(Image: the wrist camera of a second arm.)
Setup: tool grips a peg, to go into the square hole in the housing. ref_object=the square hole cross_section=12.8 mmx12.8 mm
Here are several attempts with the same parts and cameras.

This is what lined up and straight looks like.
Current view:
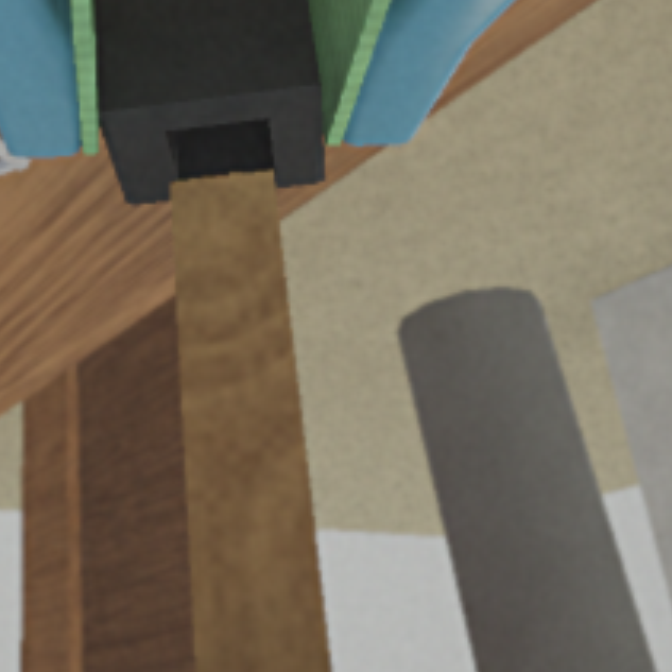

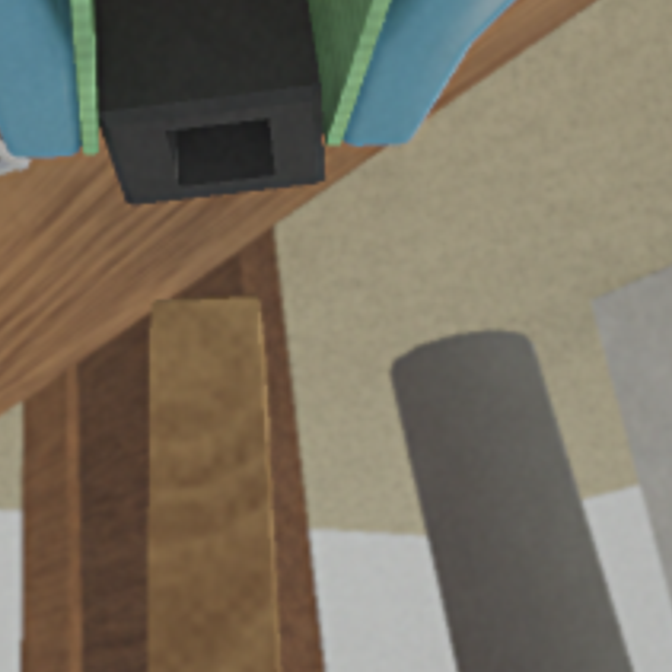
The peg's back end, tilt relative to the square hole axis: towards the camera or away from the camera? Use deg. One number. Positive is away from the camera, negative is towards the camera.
2

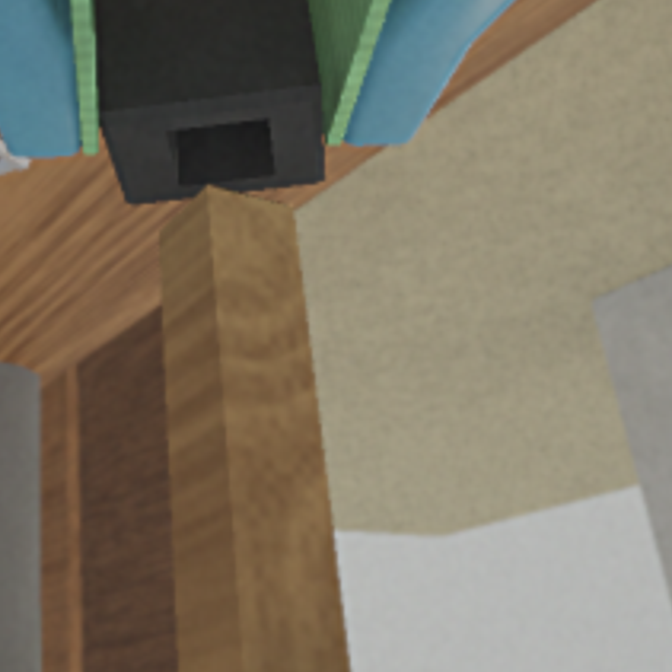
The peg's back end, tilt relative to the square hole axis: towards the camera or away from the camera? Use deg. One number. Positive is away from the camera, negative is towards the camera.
2

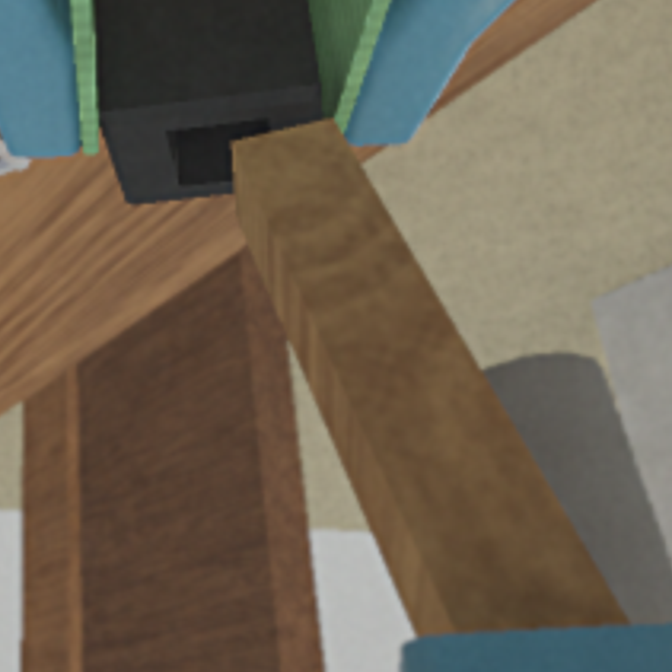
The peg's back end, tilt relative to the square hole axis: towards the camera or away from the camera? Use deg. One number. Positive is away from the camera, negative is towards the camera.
-13

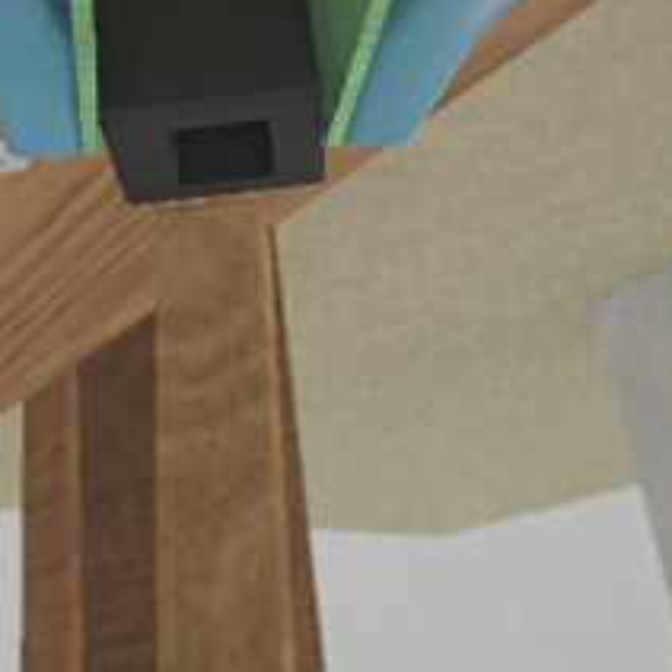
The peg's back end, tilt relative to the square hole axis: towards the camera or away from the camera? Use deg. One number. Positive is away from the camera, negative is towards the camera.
6

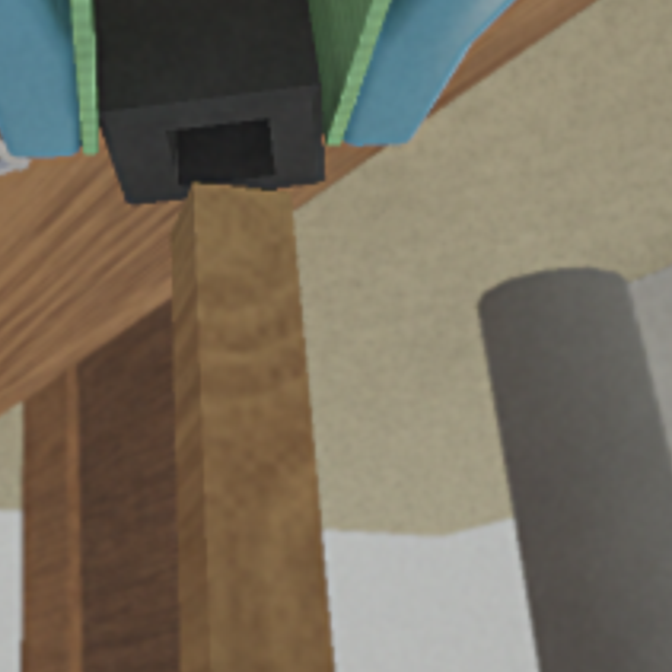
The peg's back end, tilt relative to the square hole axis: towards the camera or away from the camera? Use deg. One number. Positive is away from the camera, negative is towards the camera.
2

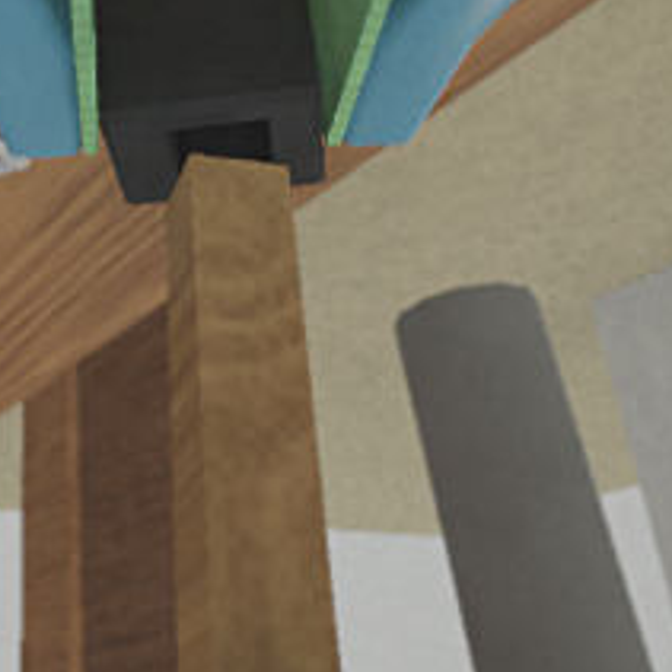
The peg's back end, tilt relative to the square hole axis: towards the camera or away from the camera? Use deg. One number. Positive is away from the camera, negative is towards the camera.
0

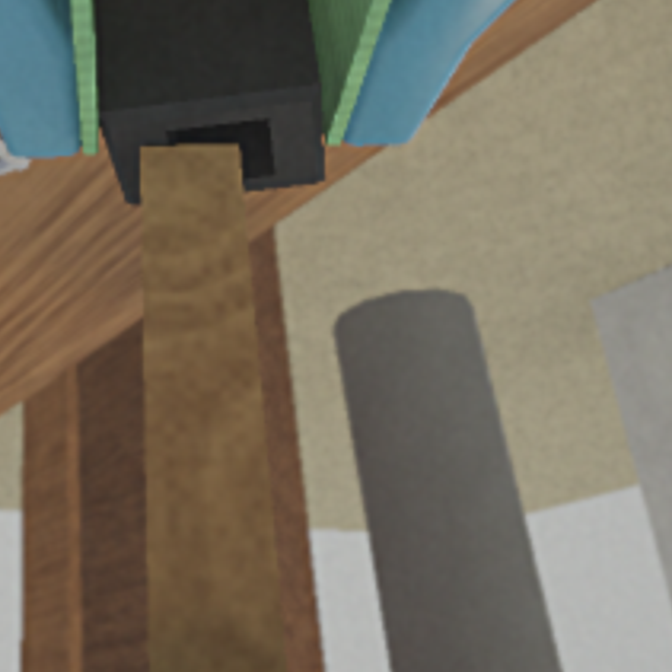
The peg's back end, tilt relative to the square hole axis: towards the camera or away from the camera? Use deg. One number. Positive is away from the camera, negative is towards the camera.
-4
